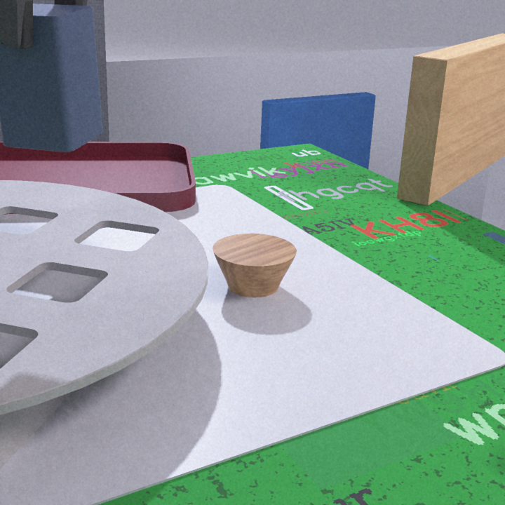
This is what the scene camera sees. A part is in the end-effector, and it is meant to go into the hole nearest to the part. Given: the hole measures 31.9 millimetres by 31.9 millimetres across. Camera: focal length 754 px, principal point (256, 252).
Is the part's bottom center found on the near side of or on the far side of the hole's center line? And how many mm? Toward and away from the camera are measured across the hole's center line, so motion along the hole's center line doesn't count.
Far side, 4.8 mm
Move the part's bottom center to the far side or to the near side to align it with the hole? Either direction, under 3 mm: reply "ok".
Near side
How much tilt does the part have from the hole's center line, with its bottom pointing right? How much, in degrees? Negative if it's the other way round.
2.4
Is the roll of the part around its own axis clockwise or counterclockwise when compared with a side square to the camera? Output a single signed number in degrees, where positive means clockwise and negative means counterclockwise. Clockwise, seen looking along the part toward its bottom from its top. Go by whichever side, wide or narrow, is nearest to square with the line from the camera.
30.8
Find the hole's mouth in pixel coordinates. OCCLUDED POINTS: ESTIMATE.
(58, 281)
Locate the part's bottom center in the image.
(54, 138)
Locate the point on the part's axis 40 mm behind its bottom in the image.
(42, 31)
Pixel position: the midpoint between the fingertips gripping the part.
(44, 39)
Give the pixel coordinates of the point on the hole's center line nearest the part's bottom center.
(48, 142)
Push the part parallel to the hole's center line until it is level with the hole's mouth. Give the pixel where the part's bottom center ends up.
(64, 275)
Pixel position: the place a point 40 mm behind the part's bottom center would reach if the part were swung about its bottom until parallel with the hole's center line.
(47, 30)
